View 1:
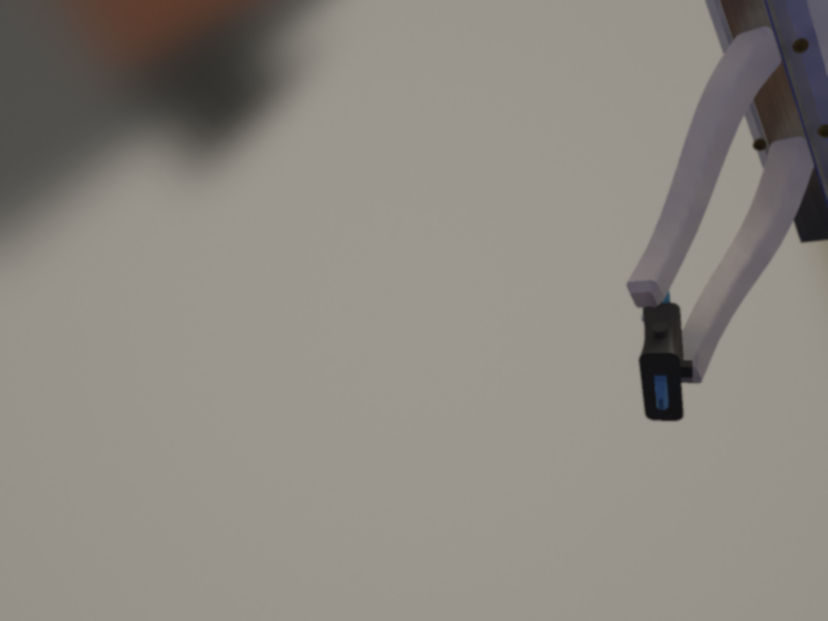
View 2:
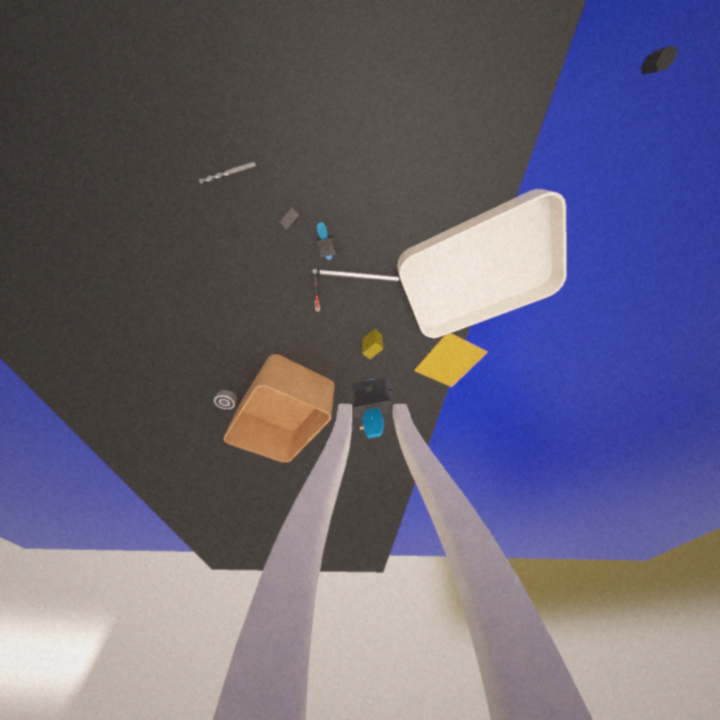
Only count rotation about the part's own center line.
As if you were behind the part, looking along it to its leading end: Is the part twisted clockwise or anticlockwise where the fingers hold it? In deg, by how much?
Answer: anticlockwise, 16°
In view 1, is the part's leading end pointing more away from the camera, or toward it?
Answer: toward
